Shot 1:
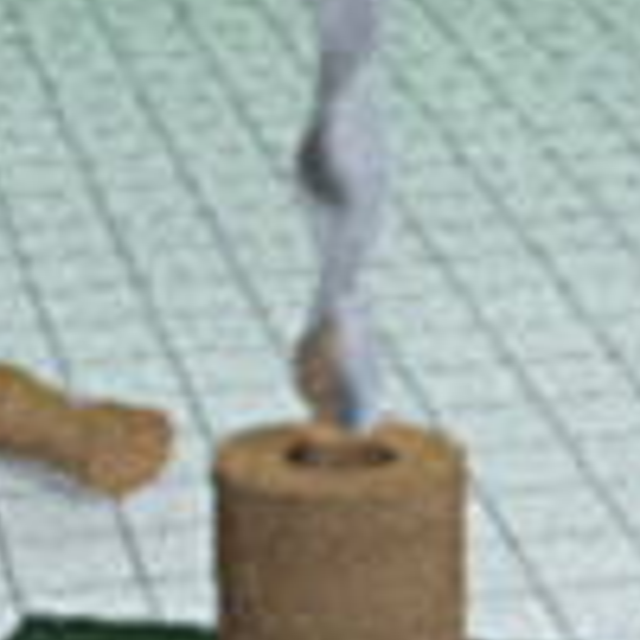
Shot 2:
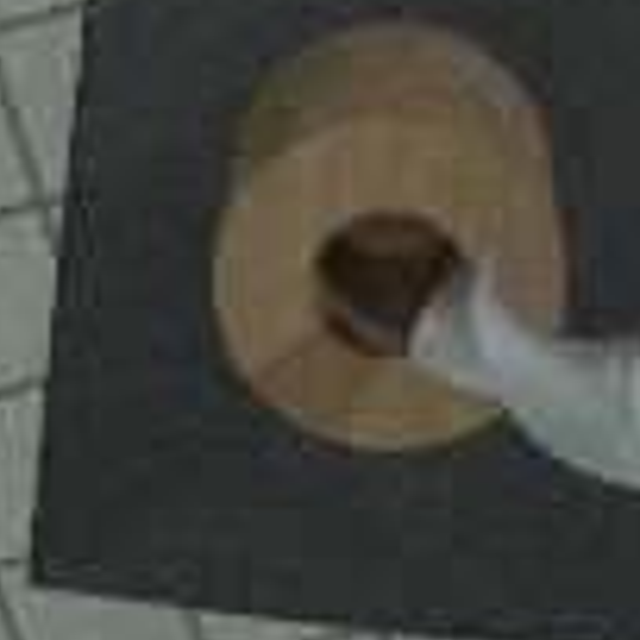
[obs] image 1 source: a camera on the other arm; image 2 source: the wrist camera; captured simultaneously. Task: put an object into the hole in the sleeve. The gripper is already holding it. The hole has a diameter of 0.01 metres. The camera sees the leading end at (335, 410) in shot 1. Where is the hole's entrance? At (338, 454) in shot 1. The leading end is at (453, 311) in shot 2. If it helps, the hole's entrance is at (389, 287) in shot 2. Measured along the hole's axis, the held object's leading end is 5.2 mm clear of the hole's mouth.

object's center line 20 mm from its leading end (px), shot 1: (338, 223)
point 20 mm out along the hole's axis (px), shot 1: (334, 229)
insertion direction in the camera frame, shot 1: [-0.04, 0.93, 0.37]
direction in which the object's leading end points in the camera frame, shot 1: [-0.12, 0.70, 0.70]
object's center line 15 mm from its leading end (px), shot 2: (558, 374)
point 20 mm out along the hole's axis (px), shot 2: (386, 399)
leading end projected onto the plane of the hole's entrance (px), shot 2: (452, 284)
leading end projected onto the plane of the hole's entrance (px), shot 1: (336, 468)

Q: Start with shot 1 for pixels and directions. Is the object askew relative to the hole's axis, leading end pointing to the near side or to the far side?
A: far side

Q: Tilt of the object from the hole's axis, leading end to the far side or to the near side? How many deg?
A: far side, 23.5°

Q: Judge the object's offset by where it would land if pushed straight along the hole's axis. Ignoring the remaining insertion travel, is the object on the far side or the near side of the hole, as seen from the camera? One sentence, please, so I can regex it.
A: It is on the near side.

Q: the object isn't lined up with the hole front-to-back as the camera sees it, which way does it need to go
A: back, away from the camera

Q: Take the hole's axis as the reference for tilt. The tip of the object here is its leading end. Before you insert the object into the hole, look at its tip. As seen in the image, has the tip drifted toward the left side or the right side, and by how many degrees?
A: The left side, 1.5 degrees

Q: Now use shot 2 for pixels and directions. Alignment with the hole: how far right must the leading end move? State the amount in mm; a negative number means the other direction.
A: -4.0

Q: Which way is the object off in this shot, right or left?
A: It's off to the right.

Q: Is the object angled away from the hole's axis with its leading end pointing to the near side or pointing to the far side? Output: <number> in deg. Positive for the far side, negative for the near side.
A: 4.1

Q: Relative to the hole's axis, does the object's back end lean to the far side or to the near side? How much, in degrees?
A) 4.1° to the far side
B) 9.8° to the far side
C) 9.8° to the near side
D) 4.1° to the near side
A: D
